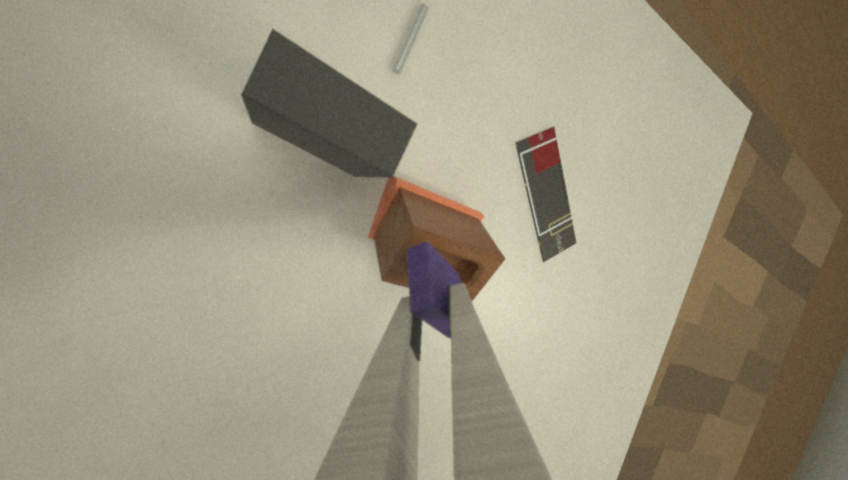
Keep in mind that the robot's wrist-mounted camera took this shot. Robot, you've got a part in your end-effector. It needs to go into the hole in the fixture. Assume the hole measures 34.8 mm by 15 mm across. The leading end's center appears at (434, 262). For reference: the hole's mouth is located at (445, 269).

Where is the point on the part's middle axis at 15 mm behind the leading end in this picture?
(437, 293)

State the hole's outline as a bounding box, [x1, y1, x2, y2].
[405, 247, 482, 289]

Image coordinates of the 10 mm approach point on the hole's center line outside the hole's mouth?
(451, 284)

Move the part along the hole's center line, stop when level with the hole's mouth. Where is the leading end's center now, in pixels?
(429, 248)

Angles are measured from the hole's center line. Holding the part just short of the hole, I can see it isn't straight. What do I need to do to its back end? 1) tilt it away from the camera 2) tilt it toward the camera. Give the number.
2

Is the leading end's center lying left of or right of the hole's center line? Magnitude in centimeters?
0.32 cm left

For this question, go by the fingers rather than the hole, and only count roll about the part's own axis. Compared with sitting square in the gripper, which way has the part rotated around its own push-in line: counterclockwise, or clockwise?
It has rotated counterclockwise, by 13 degrees.

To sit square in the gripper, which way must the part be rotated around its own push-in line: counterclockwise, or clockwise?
It must be rotated clockwise, by 13 degrees.

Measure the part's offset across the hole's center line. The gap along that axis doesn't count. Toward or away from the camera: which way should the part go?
Away from the camera

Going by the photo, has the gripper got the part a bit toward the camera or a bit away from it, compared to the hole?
A bit toward the camera, 15.7 mm.

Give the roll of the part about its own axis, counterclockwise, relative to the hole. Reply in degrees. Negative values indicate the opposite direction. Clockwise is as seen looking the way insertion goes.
-28

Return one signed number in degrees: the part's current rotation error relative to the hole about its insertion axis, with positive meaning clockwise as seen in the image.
28

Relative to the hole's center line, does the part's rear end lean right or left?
Left

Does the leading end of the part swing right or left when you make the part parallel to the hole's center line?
Left
